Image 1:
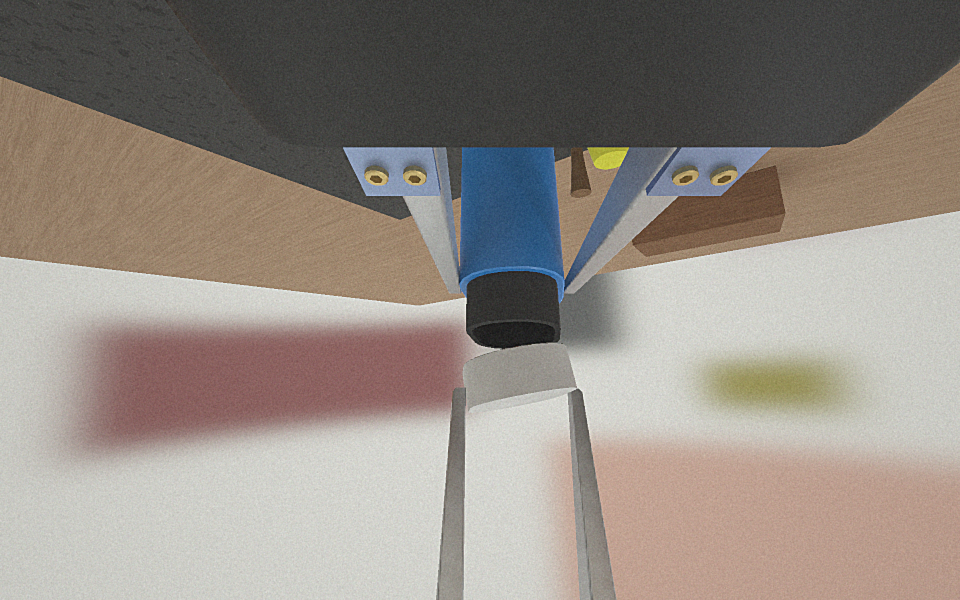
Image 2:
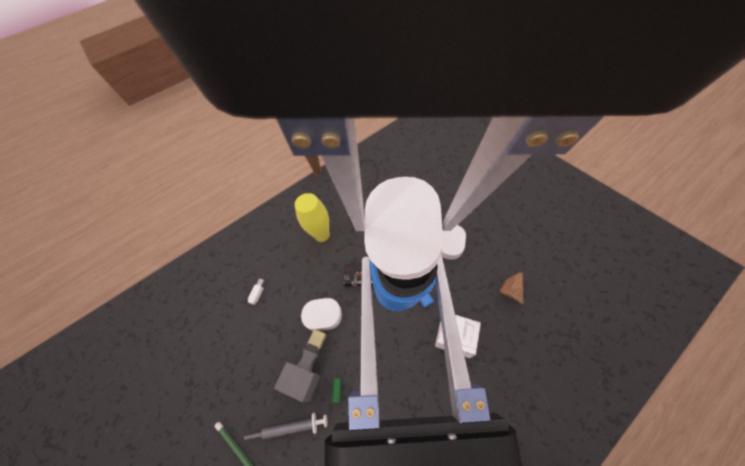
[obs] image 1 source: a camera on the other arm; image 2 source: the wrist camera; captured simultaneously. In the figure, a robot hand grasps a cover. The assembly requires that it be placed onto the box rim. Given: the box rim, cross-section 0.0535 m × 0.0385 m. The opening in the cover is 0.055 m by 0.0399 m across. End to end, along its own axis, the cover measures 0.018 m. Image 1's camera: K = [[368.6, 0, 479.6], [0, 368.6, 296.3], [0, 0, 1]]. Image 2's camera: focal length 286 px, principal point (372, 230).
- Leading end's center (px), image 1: (511, 361)
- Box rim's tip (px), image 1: (514, 336)
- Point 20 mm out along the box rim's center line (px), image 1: (516, 383)
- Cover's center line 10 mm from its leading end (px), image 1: (516, 383)
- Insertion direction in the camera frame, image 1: [0.00, -0.94, 0.33]
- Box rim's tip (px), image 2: (403, 252)
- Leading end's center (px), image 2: (404, 232)
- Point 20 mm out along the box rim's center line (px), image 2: (406, 243)
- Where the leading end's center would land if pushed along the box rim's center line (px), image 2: (403, 236)
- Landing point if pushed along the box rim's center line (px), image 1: (510, 341)
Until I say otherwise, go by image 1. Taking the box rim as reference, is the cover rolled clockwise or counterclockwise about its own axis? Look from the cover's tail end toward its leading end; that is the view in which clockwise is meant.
Clockwise
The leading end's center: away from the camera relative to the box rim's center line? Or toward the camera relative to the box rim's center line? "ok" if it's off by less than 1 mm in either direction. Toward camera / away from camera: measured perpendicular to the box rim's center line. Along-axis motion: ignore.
Away
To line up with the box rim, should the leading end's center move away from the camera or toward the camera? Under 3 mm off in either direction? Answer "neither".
Toward
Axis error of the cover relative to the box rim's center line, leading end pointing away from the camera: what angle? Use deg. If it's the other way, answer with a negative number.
0.5
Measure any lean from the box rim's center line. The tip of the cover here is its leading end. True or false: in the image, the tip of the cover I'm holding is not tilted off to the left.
False
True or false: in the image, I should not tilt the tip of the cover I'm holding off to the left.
True
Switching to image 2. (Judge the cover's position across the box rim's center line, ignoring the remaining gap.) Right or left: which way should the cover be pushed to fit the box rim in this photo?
It should be pushed to the right.
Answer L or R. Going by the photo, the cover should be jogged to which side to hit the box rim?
R
